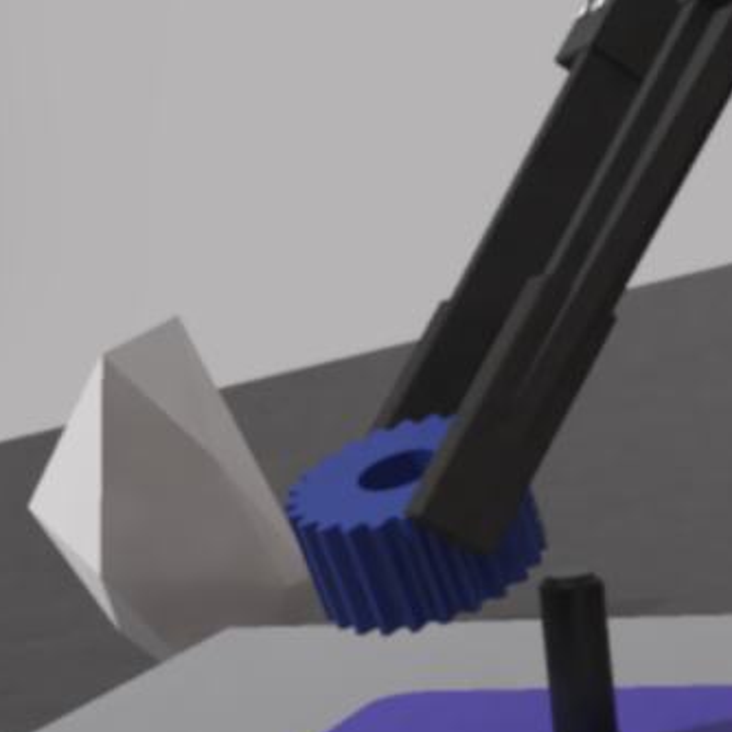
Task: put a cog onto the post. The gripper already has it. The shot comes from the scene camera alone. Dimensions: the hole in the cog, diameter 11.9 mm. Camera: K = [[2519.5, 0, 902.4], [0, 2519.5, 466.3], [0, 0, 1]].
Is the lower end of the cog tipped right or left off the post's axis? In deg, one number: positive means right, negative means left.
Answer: +12
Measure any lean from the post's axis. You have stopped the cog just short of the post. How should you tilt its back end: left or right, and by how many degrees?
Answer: Right, 12°
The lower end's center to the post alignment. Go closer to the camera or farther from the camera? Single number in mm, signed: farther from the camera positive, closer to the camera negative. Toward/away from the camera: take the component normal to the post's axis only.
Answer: +16.9
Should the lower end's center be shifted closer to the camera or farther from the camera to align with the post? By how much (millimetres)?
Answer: 16.9 mm farther
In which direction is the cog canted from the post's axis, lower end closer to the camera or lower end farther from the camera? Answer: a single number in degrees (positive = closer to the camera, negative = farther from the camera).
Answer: -15
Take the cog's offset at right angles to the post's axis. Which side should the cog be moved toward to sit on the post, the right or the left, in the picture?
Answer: right
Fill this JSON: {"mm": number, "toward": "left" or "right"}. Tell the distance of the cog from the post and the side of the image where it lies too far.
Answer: {"mm": 19.1, "toward": "left"}
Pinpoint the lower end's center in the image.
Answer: (436, 572)
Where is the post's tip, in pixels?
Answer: (569, 572)
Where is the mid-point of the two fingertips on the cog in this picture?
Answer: (402, 535)
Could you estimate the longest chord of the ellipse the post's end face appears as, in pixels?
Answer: 46
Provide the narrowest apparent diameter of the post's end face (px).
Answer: 9
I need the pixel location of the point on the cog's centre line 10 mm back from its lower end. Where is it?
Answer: (414, 512)
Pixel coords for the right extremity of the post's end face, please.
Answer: (592, 569)
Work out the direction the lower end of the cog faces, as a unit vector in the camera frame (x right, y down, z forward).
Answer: [0.23, 0.87, 0.45]
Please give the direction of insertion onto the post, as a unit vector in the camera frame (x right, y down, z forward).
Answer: [0.08, 0.98, 0.17]
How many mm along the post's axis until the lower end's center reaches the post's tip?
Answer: 5.5 mm
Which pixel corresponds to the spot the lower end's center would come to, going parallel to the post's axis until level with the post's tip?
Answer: (440, 610)
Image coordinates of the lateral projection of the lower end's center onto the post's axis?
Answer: (565, 536)
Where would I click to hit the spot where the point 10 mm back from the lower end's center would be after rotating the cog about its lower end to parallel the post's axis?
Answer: (428, 504)
